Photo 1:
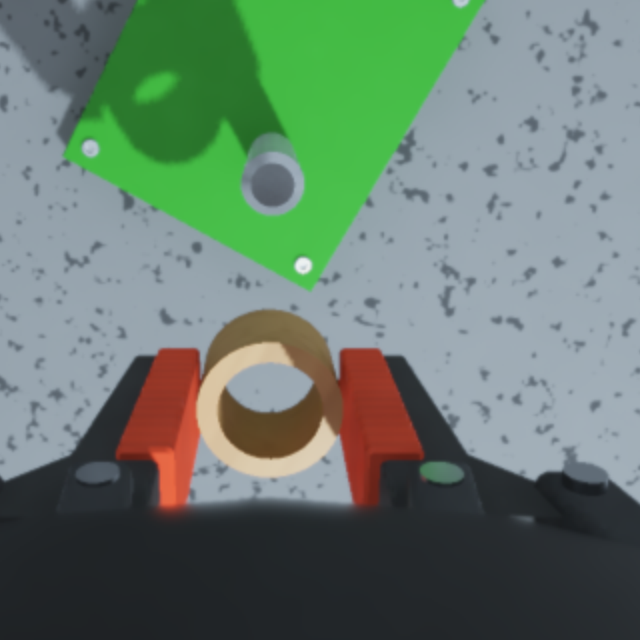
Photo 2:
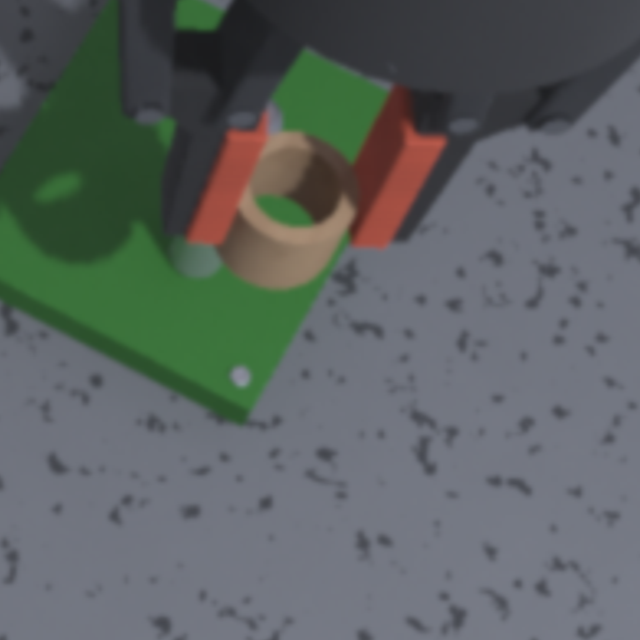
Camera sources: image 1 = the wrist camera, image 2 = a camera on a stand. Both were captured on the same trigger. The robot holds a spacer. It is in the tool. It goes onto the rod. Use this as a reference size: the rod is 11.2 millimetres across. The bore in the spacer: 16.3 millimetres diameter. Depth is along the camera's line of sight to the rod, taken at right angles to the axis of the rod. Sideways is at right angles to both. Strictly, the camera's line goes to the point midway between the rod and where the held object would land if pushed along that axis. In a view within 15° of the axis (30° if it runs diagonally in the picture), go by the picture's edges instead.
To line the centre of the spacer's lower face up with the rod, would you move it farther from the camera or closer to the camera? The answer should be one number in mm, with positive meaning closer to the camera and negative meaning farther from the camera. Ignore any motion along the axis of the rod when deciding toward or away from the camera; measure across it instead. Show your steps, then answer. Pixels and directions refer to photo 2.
Leading end at (271, 234), rod at (255, 112)
Gap along the axis ≈ 8.6 mm
Pushed straight on, it lands at (260, 257)
Its miss has a component of 132.1 px closer to the camera
Scale that way ≈ 4.58 px/mm
Offset = 132.1 / 4.58 = 28.8 mm
Answer: -28.8
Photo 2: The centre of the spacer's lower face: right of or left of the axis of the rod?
Right
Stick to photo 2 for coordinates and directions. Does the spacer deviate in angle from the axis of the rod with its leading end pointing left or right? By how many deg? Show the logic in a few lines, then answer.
Leading end at (271, 234)
10 mm back along its center line: (285, 207)
If it were straight, that would be at (284, 206)
The difference has a component of 1.0 px right
At about 5.65 px/mm, that's 1.0 / 5.65 = 0.2 mm
Its back end leans asin(0.2 / 10) = 1° that way, so its leading end points left
Answer: Left, 1 deg
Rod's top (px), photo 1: (272, 185)
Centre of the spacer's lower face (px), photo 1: (268, 369)
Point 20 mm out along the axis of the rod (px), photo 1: (273, 202)
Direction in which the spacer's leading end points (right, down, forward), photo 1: [-0.01, -0.28, 0.96]
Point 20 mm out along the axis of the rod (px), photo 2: (280, 54)
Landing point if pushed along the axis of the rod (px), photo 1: (268, 352)
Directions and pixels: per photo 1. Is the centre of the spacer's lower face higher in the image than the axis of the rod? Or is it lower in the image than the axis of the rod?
Lower
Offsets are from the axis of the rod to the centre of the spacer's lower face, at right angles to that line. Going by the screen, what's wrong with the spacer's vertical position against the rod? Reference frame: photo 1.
It's low
